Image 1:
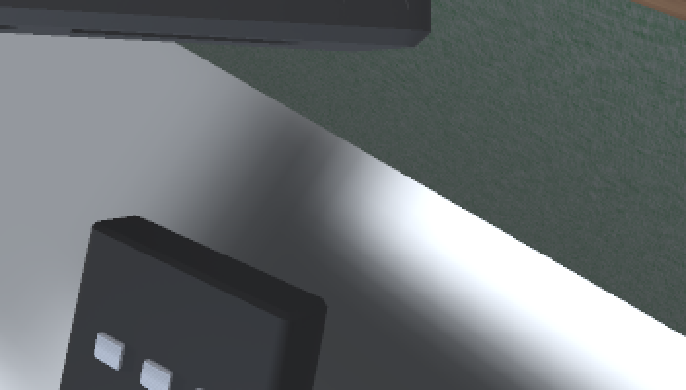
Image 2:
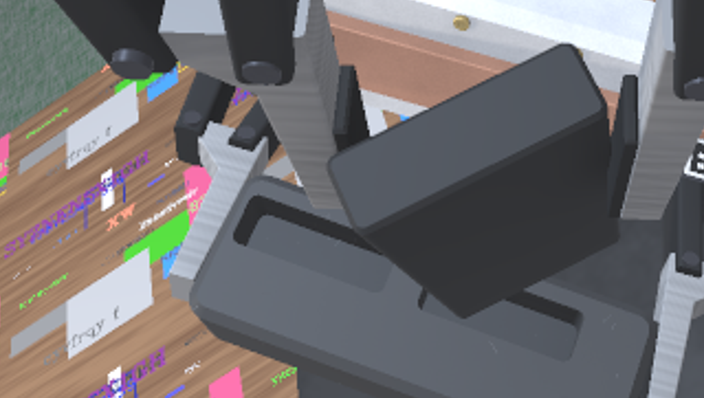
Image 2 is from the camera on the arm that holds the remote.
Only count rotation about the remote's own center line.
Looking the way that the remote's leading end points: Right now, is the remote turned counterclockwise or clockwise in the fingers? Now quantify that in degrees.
28° counterclockwise
